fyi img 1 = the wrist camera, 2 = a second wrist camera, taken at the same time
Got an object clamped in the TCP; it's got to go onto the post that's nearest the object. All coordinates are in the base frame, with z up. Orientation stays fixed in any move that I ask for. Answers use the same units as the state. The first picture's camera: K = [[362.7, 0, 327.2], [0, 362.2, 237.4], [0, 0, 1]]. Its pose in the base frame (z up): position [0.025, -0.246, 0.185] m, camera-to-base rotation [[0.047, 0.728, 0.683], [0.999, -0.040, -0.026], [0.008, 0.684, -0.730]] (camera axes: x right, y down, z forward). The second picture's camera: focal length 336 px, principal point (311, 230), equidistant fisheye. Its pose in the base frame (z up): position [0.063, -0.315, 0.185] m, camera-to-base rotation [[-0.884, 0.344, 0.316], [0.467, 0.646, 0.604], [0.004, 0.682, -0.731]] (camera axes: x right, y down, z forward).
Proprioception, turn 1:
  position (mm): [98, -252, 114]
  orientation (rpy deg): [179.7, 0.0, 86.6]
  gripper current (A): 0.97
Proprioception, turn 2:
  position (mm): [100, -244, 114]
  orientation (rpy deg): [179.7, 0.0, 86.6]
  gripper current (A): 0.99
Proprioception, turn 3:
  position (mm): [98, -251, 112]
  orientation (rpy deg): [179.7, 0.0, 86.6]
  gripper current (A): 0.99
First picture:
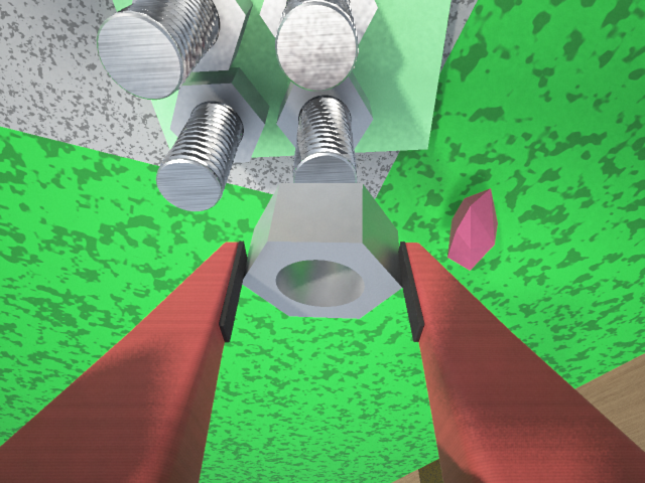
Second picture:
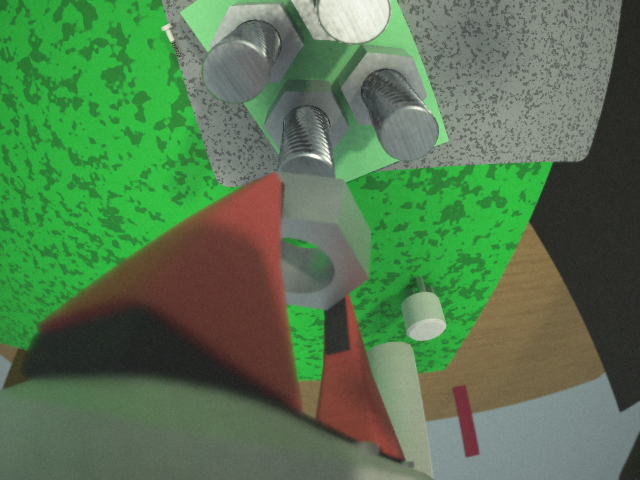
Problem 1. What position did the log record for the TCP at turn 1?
[98, -252, 114]

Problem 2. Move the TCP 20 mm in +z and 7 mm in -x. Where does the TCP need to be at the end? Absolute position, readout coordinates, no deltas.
[91, -251, 132]

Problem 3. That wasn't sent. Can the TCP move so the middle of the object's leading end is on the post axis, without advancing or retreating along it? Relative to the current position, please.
[0, 0, 0]
